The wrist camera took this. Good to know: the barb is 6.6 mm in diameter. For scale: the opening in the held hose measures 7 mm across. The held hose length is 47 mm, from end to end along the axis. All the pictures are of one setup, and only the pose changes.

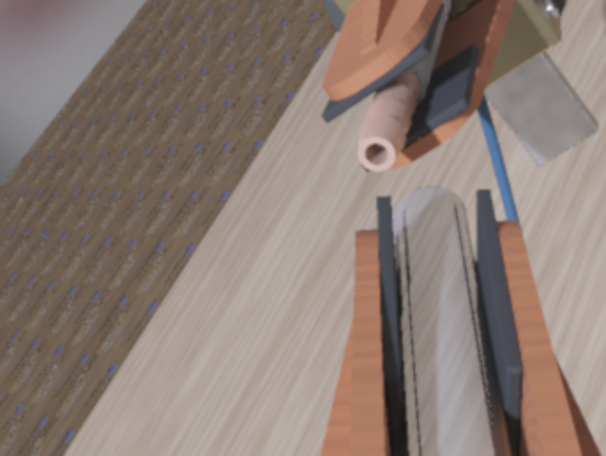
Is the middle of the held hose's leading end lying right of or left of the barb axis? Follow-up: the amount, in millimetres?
Right, 8.9 mm

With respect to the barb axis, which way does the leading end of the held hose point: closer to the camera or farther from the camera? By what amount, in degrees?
Closer, 1°

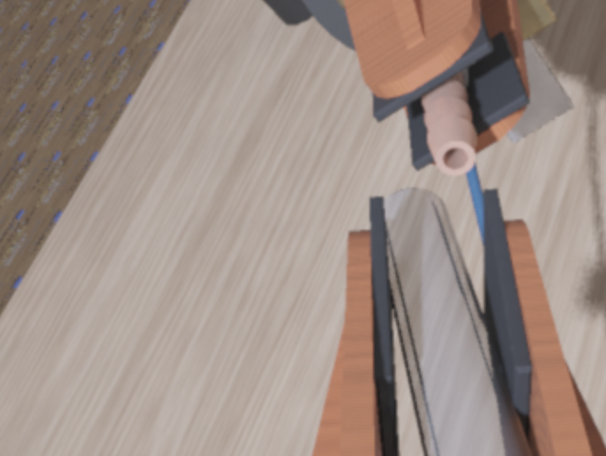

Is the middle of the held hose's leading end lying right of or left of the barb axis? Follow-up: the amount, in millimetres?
Left, 6.6 mm

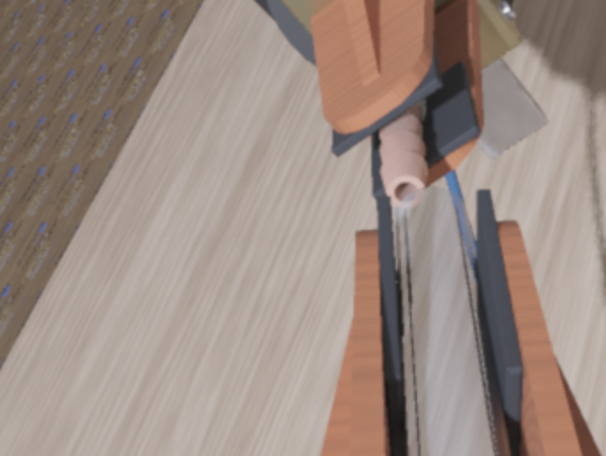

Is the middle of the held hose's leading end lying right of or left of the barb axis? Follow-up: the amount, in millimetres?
Right, 2.9 mm

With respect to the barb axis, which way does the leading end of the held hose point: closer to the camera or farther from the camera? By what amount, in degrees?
Farther, 1°

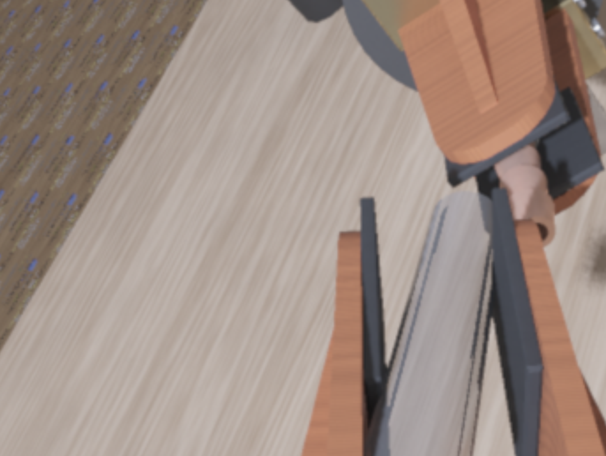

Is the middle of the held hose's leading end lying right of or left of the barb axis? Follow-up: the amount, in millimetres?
Left, 8.3 mm

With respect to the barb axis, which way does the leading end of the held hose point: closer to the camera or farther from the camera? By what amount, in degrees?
Farther, 8°

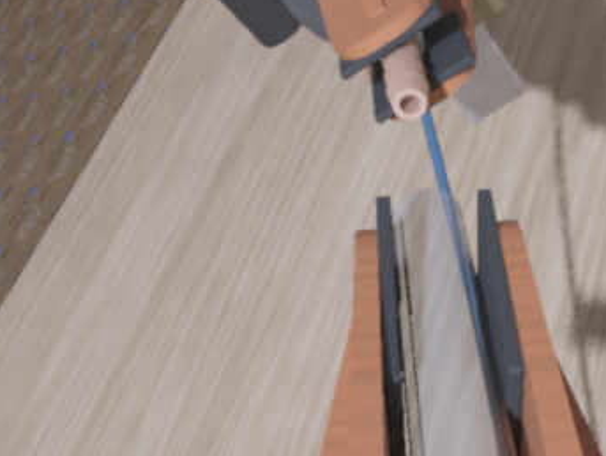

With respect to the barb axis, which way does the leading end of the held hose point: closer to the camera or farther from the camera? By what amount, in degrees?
0°

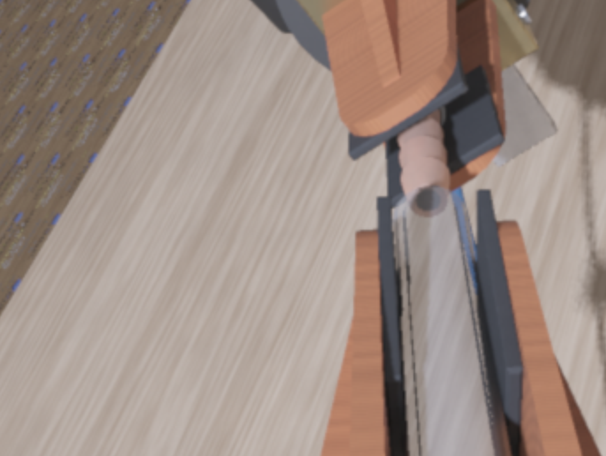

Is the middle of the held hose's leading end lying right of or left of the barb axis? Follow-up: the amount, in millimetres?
0.0 mm

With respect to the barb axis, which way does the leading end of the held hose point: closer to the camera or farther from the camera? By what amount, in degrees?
0°

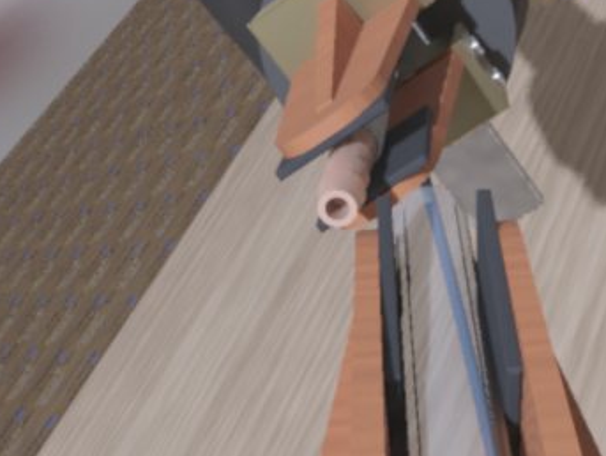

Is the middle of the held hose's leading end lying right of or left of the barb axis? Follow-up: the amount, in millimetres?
Right, 11.9 mm

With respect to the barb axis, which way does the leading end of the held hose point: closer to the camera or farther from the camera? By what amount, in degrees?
Closer, 8°

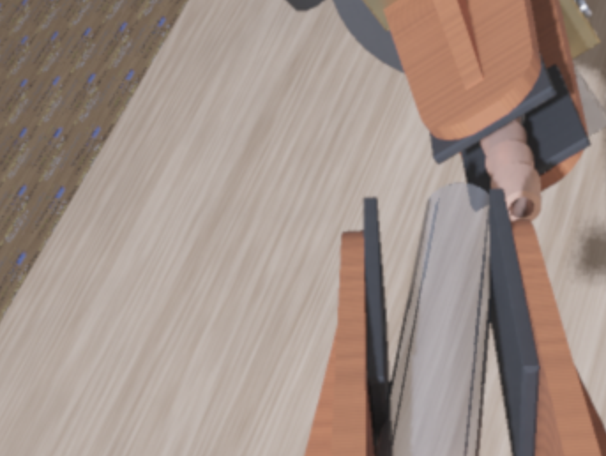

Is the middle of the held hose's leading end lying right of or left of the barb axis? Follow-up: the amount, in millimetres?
Left, 7.6 mm
